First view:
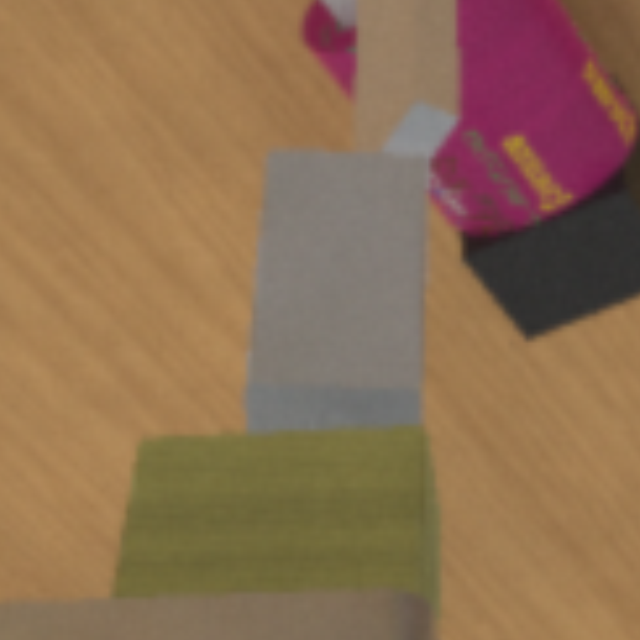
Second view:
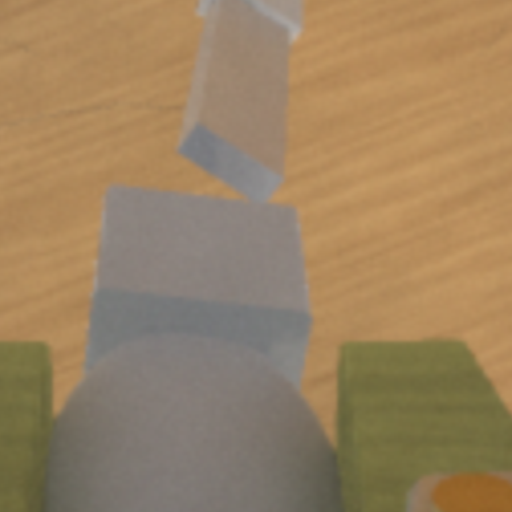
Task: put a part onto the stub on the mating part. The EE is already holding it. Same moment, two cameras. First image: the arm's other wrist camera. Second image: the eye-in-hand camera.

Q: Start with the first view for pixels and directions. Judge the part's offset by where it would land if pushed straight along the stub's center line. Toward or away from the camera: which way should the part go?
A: Away from the camera
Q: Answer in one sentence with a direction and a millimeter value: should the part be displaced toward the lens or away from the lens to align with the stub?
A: It should be displaced 1.9 mm away from the lens.
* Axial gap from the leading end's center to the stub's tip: 9.6 mm
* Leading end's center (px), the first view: (346, 235)
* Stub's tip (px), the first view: (405, 154)
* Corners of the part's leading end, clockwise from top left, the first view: (266, 145), (430, 151), (420, 318), (270, 312)
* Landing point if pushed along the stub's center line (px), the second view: (202, 203)
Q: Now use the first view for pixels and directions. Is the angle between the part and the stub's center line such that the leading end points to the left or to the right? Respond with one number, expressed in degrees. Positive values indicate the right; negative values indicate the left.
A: 2
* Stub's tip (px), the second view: (230, 165)
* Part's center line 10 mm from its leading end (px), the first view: (339, 363)
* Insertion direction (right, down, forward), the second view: [0.06, -0.25, 0.97]
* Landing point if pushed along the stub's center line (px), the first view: (348, 131)
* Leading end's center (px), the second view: (194, 248)
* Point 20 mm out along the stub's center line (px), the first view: (407, 383)
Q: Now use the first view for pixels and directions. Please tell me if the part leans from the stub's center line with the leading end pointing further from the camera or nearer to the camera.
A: Nearer
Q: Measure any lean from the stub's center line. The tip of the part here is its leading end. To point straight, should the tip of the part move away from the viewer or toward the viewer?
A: away
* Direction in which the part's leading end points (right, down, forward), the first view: [0.01, -0.82, 0.58]
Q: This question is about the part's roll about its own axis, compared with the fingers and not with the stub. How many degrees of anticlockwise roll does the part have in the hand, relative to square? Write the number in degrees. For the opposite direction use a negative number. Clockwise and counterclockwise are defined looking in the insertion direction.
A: -8
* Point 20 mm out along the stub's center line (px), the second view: (217, 264)
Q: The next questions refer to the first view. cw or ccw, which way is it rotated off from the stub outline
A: ccw
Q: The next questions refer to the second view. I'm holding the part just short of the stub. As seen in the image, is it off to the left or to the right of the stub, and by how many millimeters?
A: To the left, 1.8 mm
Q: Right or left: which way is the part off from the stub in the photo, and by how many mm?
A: Left, 1.8 mm
